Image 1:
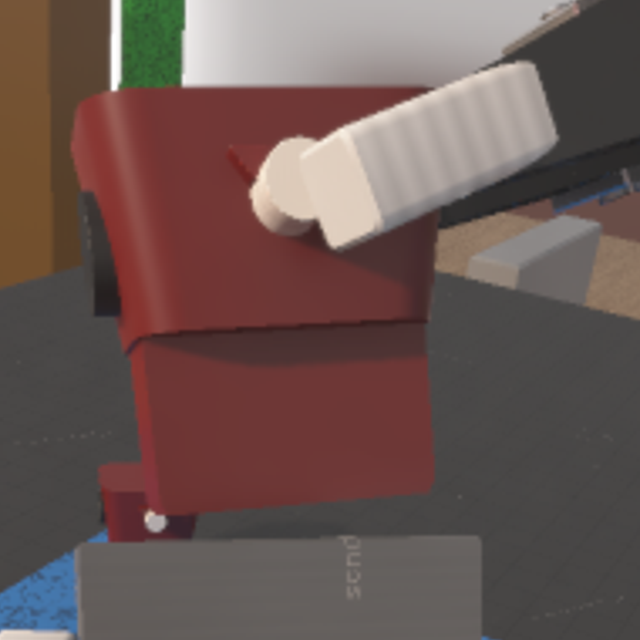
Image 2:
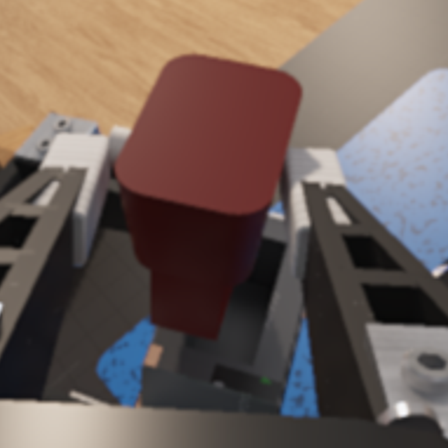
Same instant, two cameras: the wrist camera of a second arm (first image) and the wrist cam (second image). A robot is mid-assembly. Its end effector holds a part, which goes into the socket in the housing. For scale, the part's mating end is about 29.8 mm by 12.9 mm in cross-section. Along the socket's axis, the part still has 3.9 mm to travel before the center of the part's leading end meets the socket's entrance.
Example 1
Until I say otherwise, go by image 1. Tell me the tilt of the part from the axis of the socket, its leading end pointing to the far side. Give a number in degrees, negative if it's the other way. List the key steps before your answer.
Leading end at (289, 504)
30 mm back along its center line: (263, 216)
If it were straight, that would be at (281, 220)
The difference has a component of 5.2 px to the near side
At about 2.69 px/mm, that's 5.2 / 2.69 = 1.9 mm
Its back end leans asin(1.9 / 30) = 4° that way, so its leading end points to the far side
Answer: 4
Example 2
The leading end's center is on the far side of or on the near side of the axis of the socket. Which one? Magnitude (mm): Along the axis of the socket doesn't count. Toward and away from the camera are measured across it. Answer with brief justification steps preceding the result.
Image 1: leading end at (289, 504), socket at (265, 541)
Image 2: leading end at (203, 276), socket at (238, 291)
Let g be the gap along the axis, d the offset away from image 1's camera, and s the offset to the right in image 1
s ≈ 2.8 mm
In image 1 it looks 4.0 mm out along the axis: 1.0 g - 0.02 d = 4.0
In image 2 it looks -7.5 mm across the axis (right is positive): 0.96 d - 0.28 s = -7.5
Solving: g = 3.9 mm, d = -7.0 mm
Answer: 7.0 mm to the near side
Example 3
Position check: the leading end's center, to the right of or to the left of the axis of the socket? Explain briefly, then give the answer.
Leading end at (289, 504), socket at (265, 541)
Gap along the axis ≈ 3.9 mm
Pushed straight in, it lands at (290, 539)
Its miss has a component of 24.7 px right
Scale that way ≈ 8.79 px/mm
Offset = 24.7 / 8.79 = 2.8 mm
Answer: Right
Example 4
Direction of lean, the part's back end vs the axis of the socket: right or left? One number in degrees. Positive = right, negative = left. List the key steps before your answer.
Leading end at (289, 504)
30 mm back along its center line: (263, 216)
If it were straight, that would be at (281, 220)
The difference has a component of 17.9 px left
At about 9.4 px/mm, that's 17.9 / 9.4 = 1.9 mm
Its back end leans asin(1.9 / 30) = 4° that way, so its leading end points right
Answer: -4
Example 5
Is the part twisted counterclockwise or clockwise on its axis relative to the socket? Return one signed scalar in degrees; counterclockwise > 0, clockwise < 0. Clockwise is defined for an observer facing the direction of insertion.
1
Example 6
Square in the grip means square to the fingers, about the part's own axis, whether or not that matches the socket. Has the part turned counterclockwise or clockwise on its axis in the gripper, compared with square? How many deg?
13 deg clockwise
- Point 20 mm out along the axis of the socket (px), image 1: (260, 364)
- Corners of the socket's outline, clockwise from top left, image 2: (226, 225), (288, 243), (253, 366), (183, 345)
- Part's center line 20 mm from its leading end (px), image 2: (208, 205)
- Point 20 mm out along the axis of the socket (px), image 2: (250, 231)
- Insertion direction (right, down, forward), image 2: [-0.10, 0.63, 0.77]
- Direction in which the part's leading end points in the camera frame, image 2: [-0.07, 0.70, 0.71]
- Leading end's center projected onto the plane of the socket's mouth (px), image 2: (201, 287)
